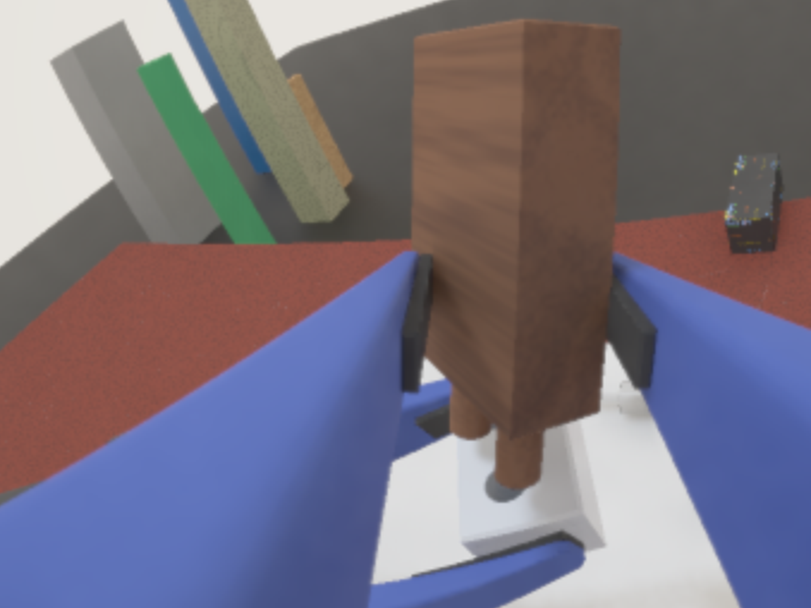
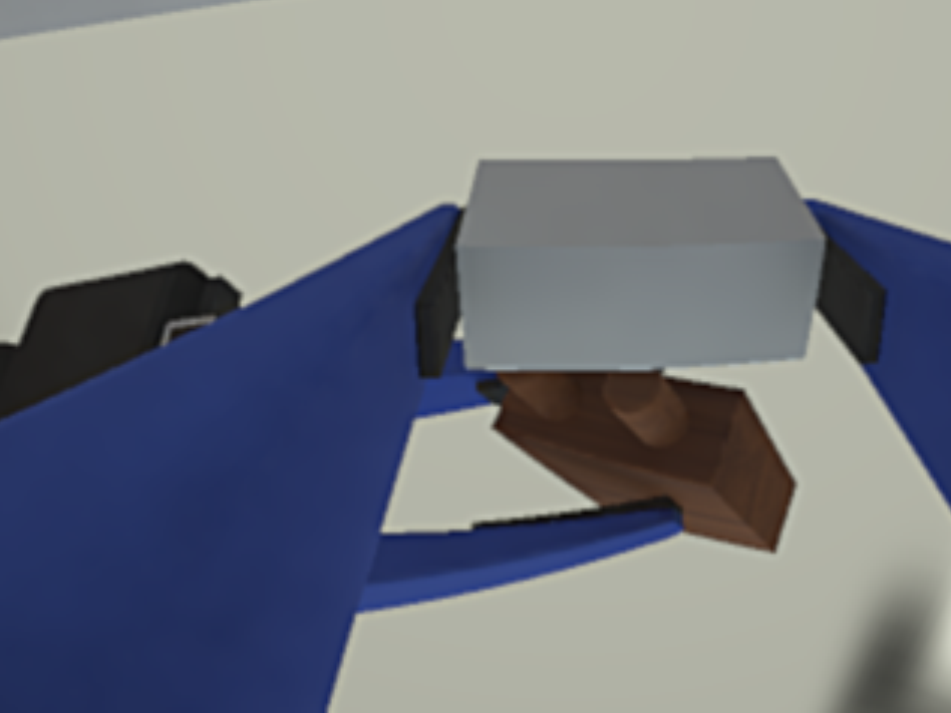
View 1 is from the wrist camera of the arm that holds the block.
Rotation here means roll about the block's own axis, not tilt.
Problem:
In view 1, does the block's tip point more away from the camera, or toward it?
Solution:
away
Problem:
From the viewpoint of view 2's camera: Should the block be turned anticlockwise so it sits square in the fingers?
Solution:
yes
